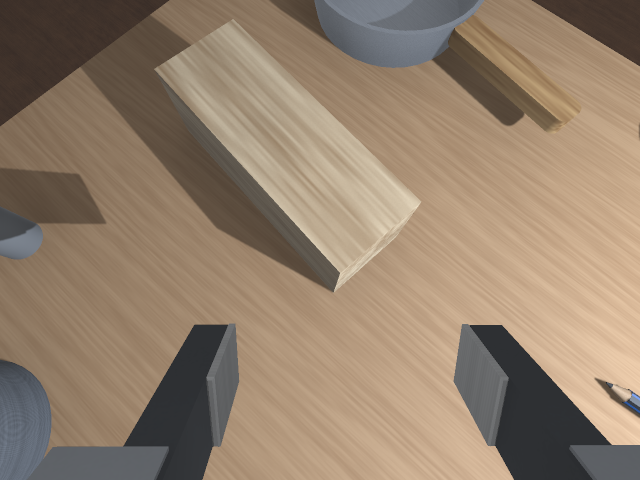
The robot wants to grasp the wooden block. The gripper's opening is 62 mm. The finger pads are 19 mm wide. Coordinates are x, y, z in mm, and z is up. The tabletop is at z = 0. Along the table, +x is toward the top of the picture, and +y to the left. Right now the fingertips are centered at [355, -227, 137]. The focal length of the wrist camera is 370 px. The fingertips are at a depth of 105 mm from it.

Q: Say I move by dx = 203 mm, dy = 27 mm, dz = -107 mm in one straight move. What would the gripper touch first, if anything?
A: The wooden block
